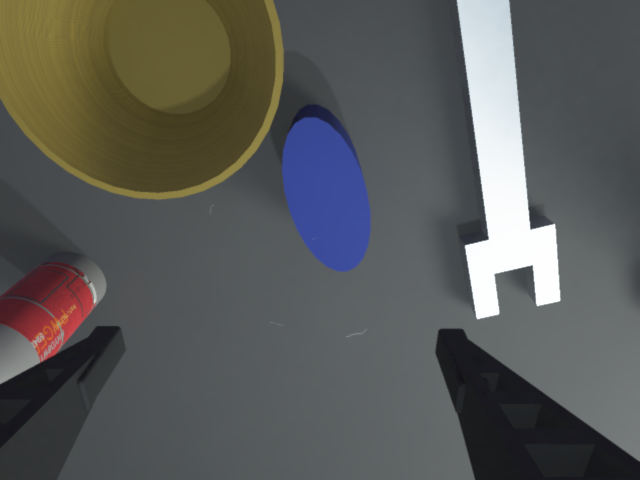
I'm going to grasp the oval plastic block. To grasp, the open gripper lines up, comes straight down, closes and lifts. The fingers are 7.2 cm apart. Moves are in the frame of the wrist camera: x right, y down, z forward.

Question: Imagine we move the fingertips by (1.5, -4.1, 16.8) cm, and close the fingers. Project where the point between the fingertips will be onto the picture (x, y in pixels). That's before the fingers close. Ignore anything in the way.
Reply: (328, 210)

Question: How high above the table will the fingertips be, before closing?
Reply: 1.2 cm

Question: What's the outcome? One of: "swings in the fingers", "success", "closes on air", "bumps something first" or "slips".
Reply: success
